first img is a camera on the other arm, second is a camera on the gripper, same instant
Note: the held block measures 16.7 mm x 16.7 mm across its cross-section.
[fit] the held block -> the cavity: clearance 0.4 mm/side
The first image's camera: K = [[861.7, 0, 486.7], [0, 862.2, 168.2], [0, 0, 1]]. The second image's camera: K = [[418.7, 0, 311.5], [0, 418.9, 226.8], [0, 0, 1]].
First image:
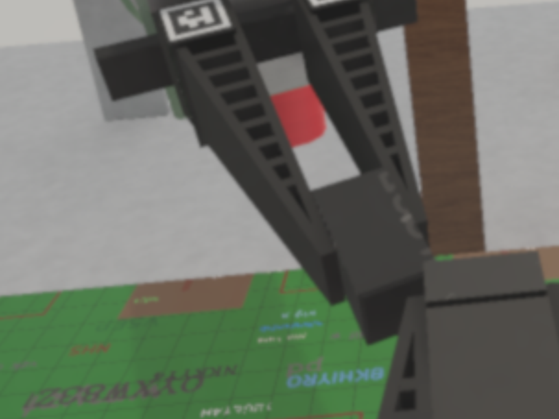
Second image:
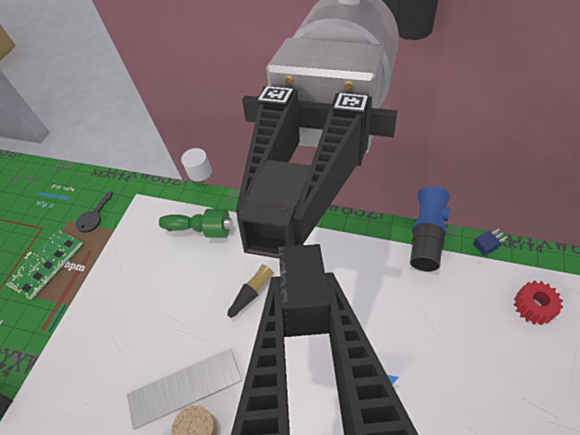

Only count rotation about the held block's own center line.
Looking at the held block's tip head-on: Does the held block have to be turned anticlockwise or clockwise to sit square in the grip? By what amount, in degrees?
0.0 degrees
